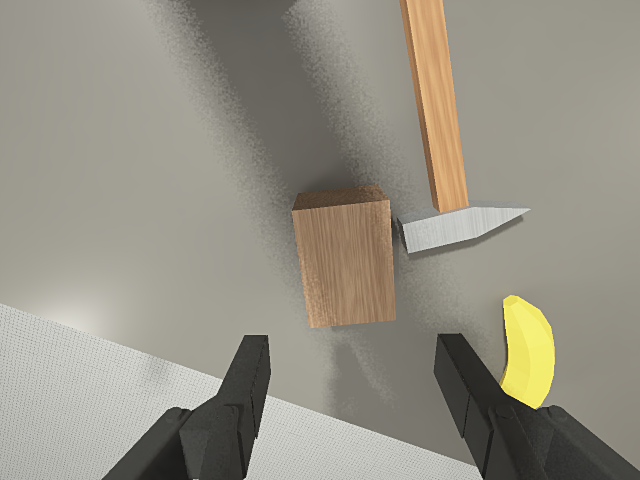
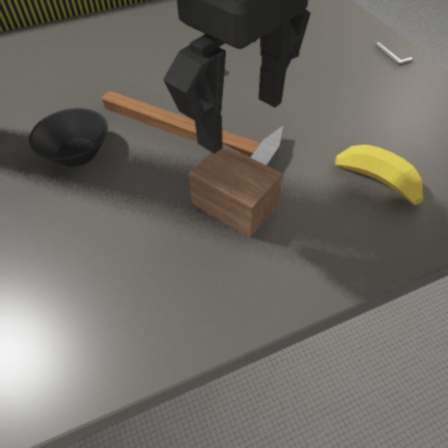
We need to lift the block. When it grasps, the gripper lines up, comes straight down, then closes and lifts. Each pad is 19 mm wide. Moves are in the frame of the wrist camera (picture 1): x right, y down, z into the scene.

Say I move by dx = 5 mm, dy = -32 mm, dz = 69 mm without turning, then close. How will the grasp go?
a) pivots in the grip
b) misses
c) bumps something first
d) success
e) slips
d

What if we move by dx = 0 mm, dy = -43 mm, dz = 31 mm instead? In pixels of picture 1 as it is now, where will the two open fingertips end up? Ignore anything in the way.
(278, 250) and (415, 248)

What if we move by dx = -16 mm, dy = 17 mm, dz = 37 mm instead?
(249, 364) and (381, 363)

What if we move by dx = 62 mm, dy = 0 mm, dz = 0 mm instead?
(418, 354) and (585, 353)

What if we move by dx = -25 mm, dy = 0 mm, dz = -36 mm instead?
(175, 391) and (394, 390)

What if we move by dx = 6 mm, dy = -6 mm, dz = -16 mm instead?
(279, 352) and (466, 351)

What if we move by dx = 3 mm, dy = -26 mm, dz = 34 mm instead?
(285, 283) and (420, 281)

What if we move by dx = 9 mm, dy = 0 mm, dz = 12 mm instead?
(294, 345) and (447, 344)

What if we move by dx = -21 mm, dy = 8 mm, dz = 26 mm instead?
(235, 354) and (375, 353)
